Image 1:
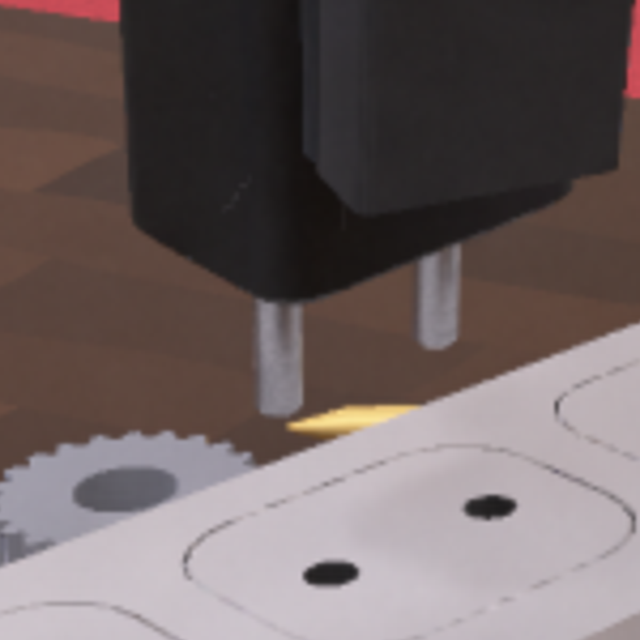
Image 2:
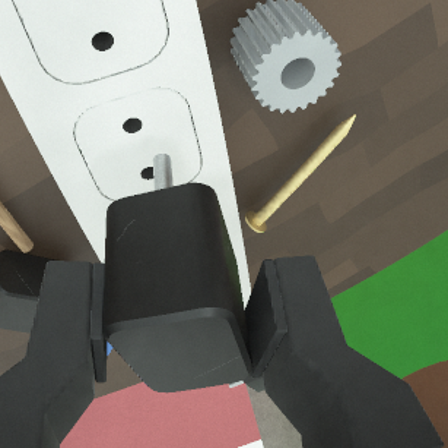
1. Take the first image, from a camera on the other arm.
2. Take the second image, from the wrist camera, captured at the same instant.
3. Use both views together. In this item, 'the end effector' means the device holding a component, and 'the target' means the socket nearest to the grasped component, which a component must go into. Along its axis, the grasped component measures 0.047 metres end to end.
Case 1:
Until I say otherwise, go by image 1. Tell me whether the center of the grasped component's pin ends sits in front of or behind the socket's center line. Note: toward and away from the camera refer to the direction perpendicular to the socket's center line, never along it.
behind
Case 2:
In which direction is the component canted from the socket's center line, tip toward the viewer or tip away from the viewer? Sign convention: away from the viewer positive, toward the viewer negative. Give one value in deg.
7.1
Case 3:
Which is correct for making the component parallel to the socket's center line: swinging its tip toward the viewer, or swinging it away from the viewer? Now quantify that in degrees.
toward, 7.1°
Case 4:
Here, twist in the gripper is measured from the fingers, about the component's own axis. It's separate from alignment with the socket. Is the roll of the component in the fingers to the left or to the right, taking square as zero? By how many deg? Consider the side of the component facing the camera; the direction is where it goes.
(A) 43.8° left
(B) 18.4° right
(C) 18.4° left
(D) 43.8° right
B
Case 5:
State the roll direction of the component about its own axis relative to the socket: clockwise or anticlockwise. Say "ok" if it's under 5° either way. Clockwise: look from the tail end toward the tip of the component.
ok
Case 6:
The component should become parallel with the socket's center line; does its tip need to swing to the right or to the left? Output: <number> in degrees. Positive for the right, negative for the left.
3.8
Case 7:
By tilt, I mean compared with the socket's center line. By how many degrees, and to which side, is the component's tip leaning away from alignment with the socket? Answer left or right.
3.8 degrees, left
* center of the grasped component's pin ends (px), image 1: (358, 372)
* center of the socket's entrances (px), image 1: (412, 539)
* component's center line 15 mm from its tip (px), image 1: (357, 226)
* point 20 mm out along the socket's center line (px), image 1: (398, 342)
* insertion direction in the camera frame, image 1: [0.01, 0.89, 0.46]
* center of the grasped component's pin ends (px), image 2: (172, 184)
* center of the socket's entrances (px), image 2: (141, 150)
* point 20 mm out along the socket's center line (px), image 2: (154, 205)
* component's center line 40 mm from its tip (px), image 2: (183, 328)
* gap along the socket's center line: 0.0156 m
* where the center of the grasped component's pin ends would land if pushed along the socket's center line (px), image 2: (160, 143)
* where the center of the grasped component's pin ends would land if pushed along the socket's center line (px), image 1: (370, 523)
